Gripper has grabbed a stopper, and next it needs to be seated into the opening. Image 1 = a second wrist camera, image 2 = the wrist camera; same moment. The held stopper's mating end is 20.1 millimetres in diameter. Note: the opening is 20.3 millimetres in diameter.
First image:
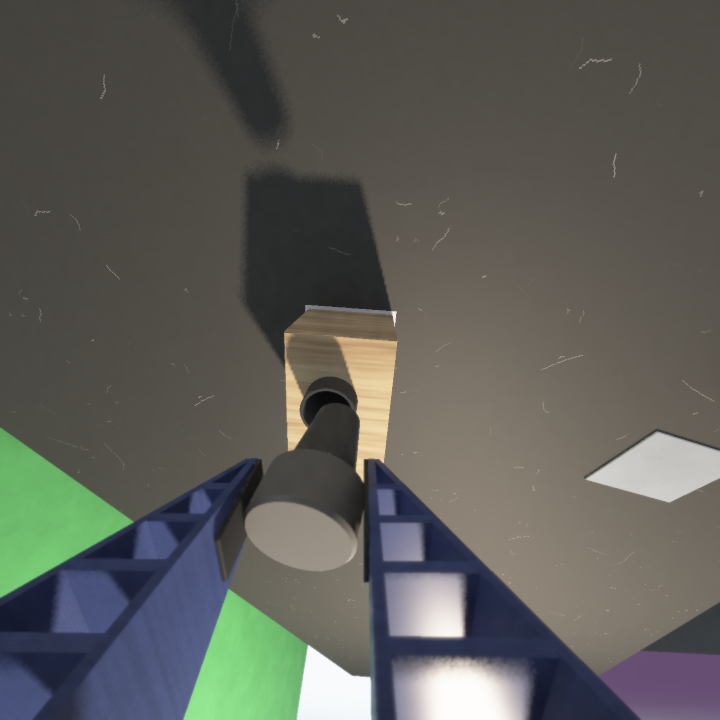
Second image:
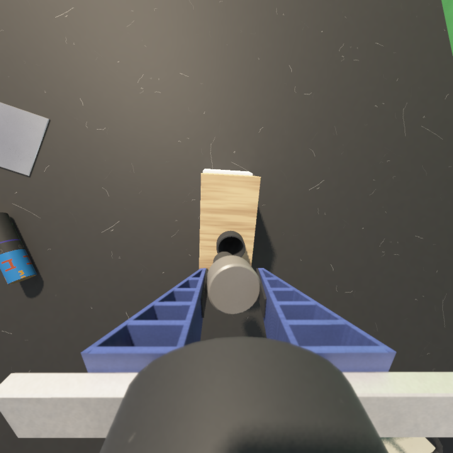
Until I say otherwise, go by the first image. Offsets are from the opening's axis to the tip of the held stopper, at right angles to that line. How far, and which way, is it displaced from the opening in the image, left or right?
5 mm right
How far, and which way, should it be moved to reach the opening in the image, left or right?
5 mm left
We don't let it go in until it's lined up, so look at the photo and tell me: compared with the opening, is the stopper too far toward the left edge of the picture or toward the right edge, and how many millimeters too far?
Toward the right edge, 5 mm
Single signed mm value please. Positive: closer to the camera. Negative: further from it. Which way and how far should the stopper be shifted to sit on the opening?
-6
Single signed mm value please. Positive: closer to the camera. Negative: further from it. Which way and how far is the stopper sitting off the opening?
6
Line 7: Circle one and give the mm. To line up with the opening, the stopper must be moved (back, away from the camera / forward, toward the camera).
Back, away from the camera, 6 mm
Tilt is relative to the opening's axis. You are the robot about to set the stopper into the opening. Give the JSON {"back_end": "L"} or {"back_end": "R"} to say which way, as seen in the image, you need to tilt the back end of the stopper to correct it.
{"back_end": "R"}
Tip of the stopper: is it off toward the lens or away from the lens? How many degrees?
Toward the lens, 8°
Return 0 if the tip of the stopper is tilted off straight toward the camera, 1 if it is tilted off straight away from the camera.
0
